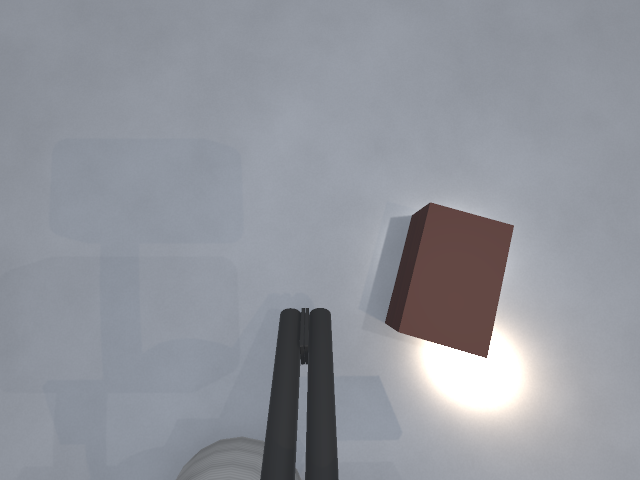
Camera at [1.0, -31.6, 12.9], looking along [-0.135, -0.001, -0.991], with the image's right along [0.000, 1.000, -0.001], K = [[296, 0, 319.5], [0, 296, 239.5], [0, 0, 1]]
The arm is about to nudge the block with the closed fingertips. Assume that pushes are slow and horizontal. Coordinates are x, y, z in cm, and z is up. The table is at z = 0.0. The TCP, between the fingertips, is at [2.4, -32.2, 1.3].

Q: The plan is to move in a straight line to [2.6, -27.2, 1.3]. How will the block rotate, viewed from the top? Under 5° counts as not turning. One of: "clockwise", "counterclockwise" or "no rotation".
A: counterclockwise
